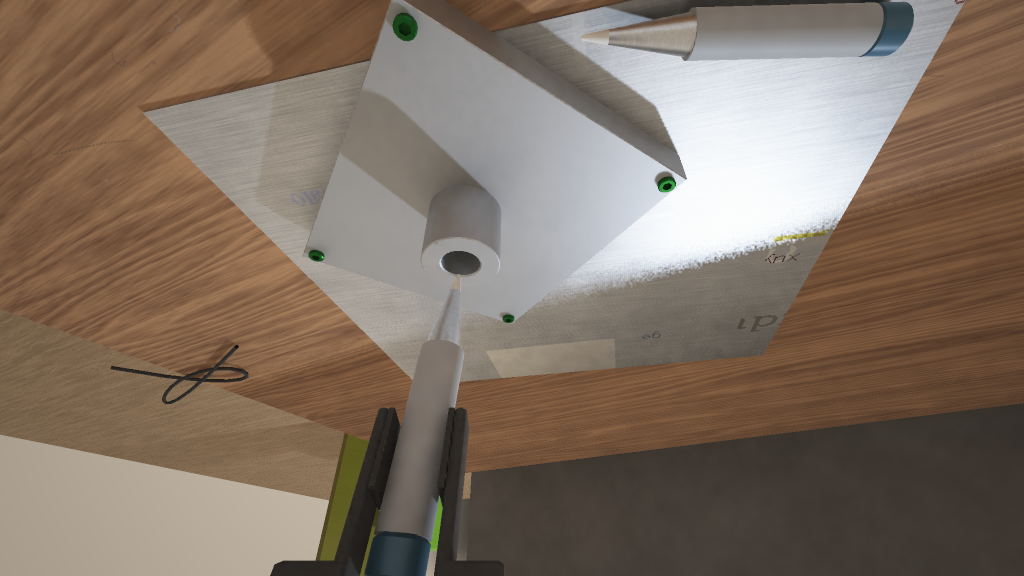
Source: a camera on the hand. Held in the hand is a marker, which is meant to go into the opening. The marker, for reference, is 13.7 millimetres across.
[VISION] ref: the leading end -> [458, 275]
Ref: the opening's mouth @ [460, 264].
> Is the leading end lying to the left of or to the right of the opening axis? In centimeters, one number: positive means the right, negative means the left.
0.0
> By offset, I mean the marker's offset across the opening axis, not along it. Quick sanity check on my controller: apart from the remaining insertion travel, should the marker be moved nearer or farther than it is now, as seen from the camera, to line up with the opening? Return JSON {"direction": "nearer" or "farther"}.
{"direction": "farther"}
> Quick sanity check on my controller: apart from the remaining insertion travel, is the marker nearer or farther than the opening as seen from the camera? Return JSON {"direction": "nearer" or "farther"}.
{"direction": "nearer"}
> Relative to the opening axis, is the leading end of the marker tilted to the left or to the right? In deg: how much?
right, 5 degrees
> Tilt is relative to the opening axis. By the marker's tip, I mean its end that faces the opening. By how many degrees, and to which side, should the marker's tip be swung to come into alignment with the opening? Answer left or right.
5 degrees, left
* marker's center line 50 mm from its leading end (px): [431, 405]
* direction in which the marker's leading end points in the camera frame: [0.08, -0.77, 0.63]
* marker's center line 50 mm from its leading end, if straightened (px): [445, 410]
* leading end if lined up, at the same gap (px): [459, 279]
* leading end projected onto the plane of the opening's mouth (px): [460, 260]
